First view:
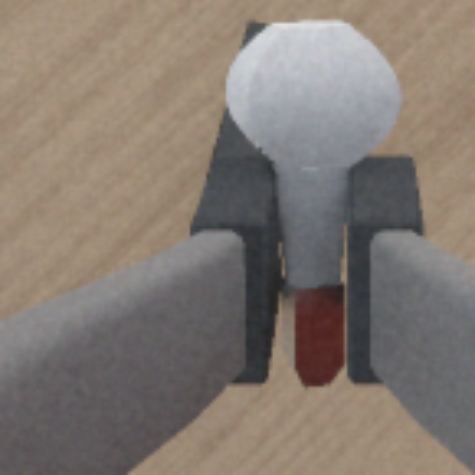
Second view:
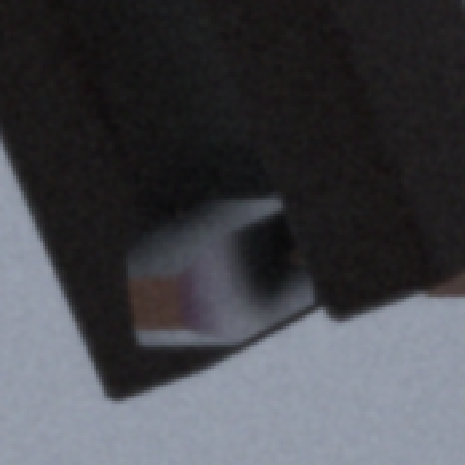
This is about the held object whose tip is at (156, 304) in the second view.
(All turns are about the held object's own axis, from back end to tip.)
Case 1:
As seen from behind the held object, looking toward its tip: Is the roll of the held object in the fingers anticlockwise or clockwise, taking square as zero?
Anticlockwise

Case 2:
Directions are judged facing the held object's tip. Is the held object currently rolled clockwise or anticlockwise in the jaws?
Clockwise

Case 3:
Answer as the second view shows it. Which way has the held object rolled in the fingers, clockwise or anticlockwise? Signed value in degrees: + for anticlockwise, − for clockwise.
-16.8

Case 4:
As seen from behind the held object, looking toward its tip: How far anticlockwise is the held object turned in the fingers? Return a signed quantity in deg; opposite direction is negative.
+16.8
